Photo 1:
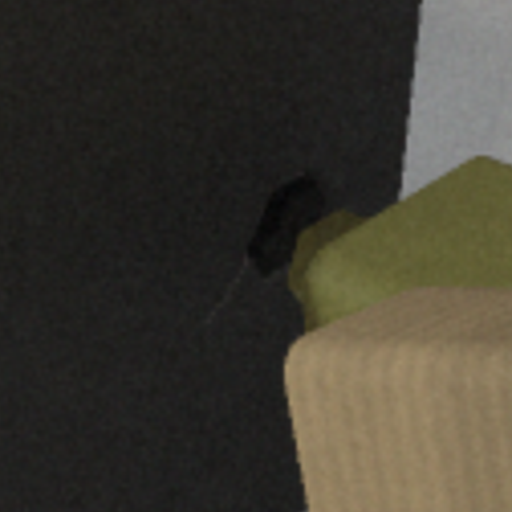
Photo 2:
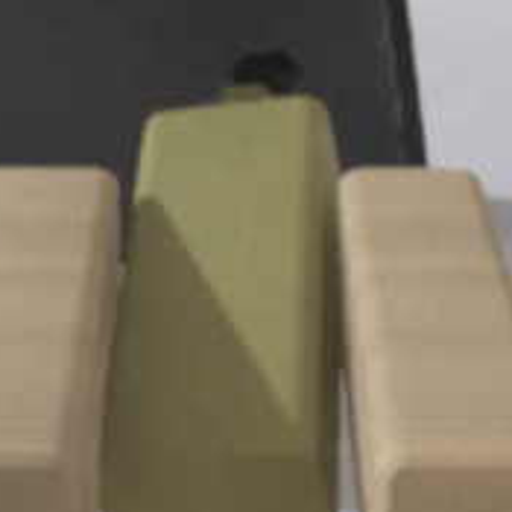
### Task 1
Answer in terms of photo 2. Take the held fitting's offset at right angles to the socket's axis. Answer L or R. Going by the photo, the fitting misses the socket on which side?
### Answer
L
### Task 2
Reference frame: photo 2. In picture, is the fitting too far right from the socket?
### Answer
No
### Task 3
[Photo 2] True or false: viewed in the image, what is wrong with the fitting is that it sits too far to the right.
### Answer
False
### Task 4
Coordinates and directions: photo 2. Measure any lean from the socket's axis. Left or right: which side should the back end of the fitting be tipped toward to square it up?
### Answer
Right
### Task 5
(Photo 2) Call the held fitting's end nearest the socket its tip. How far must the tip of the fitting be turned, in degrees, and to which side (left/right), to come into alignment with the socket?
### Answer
3.0 degrees, left
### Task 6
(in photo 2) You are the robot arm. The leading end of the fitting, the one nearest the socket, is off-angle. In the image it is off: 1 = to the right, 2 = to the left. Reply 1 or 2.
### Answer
1
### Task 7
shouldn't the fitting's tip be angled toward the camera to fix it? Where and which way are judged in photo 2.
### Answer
yes
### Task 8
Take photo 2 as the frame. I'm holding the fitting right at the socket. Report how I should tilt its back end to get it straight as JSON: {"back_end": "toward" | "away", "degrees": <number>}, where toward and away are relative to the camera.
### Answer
{"back_end": "away", "degrees": 8.0}
